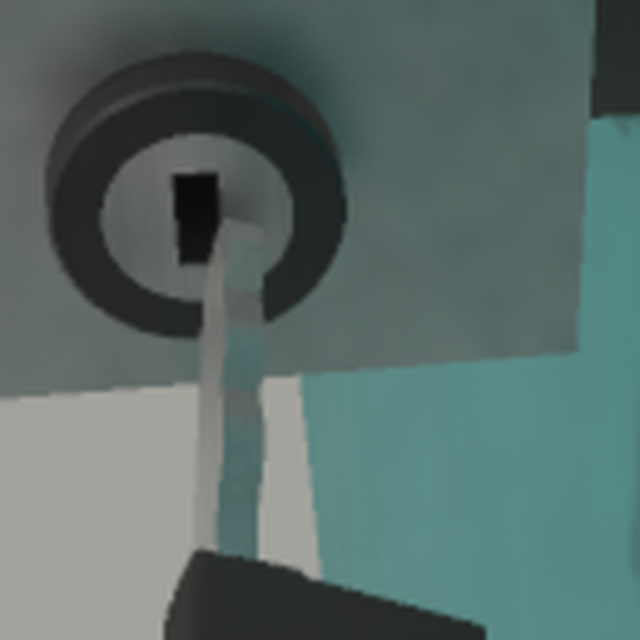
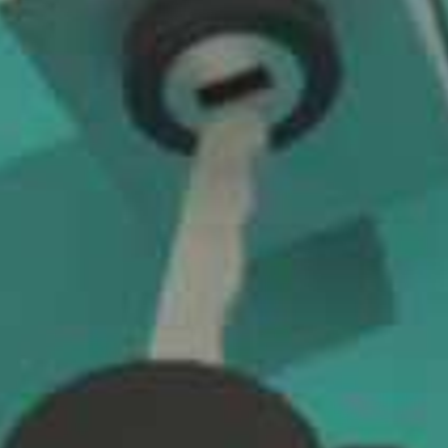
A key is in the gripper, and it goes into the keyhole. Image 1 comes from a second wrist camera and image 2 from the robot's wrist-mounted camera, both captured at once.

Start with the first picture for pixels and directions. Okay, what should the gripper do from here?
Tilt the key's rear end 7° to the right and 14° toward the viewer, pivoting on its tip. Turn it 21° anticlockwise, as seen from its rear end. Move the key 3 mm to the left. Then slide it straight in.
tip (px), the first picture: [238, 232]
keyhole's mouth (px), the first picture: [198, 219]
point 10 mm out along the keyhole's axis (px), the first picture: [208, 304]
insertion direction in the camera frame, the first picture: [-0.13, -0.66, 0.74]
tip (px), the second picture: [245, 119]
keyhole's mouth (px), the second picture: [233, 87]
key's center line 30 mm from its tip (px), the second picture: [186, 383]
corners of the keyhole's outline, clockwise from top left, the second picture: [190, 89], [264, 62], [276, 84], [203, 111]
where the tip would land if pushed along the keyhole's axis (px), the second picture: [242, 105]
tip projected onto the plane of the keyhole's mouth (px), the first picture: [236, 217]
